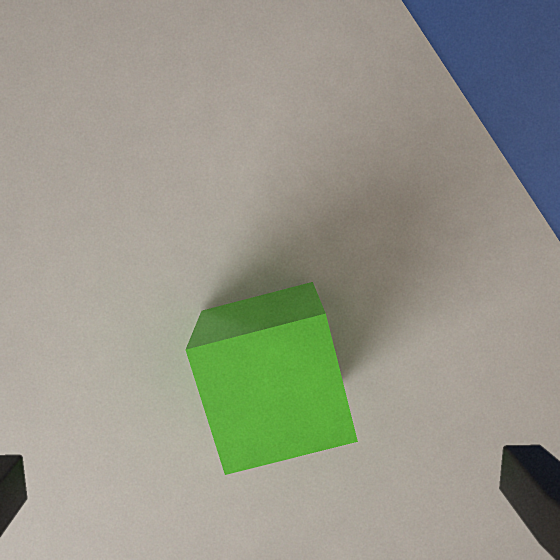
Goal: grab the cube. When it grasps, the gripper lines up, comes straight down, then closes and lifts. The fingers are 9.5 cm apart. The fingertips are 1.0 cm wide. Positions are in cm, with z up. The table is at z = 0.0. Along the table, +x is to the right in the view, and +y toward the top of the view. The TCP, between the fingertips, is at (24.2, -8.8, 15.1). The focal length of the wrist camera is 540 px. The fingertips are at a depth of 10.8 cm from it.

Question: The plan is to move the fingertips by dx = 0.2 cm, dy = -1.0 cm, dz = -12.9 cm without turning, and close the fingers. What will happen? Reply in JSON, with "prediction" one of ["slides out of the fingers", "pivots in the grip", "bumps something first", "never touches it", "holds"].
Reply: {"prediction": "holds"}
